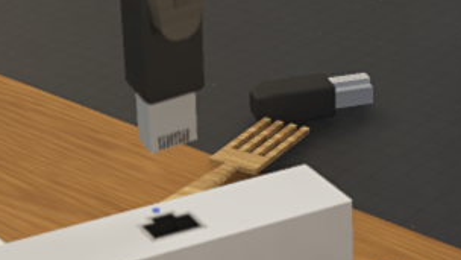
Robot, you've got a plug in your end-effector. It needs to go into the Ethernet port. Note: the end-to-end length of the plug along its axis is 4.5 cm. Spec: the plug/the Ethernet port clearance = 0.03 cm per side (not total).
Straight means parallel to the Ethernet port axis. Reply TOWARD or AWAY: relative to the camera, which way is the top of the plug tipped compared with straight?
TOWARD
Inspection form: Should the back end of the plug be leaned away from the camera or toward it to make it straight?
The back end should be leaned 10° away from the camera.
